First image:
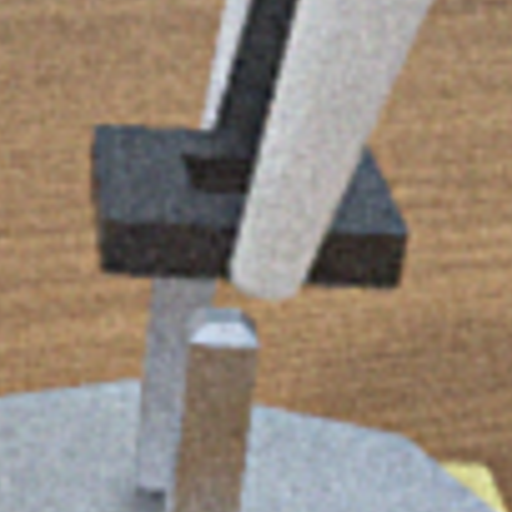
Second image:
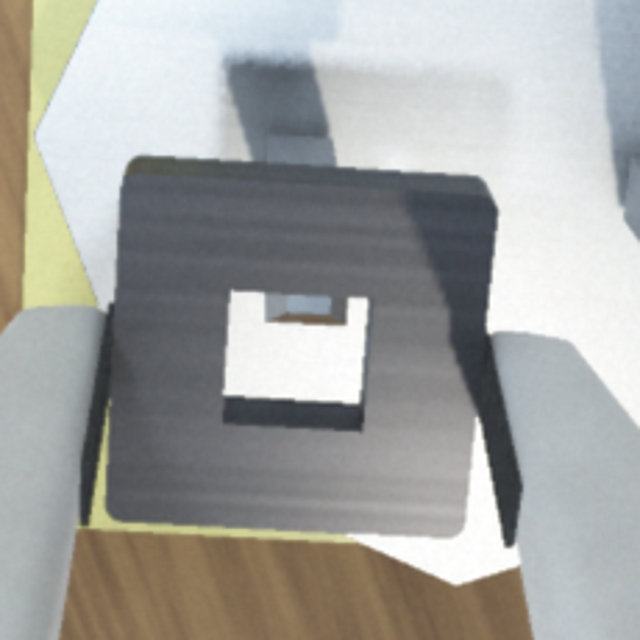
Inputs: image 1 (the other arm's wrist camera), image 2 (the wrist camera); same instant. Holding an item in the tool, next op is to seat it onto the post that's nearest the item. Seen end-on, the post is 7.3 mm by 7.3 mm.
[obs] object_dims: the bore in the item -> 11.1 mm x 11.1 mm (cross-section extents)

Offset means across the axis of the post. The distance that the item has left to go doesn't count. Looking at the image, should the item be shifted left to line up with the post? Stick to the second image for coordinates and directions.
No

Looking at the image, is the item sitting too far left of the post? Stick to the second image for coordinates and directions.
Yes

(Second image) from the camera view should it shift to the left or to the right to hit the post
to the right
